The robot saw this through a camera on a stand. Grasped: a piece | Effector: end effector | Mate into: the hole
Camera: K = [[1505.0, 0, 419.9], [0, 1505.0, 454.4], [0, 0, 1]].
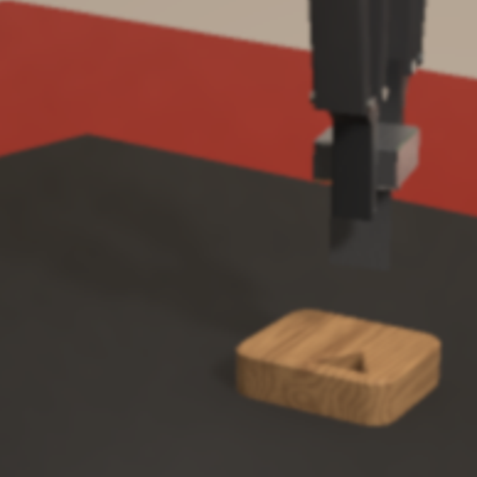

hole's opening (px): (345, 360)
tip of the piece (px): (364, 261)
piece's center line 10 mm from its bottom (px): (364, 236)
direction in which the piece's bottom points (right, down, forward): [-0.04, 0.88, 0.46]
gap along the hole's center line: 36.0 mm
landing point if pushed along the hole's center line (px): (360, 349)

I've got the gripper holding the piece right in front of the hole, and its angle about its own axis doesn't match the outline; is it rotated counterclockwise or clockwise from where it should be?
It's rotated 10° counterclockwise from where it should be.

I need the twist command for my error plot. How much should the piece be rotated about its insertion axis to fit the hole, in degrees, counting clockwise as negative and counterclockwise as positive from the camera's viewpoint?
-10°

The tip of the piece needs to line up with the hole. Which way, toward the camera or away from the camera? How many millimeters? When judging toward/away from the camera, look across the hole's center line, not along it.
Hard to tell from this view: probably between 18.0 mm toward and 7.0 mm toward. I'd look again from closer, or from another side.

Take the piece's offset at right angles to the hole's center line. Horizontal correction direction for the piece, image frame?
left

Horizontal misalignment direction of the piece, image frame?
right
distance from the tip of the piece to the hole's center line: 13.5 mm
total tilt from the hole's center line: 3 degrees
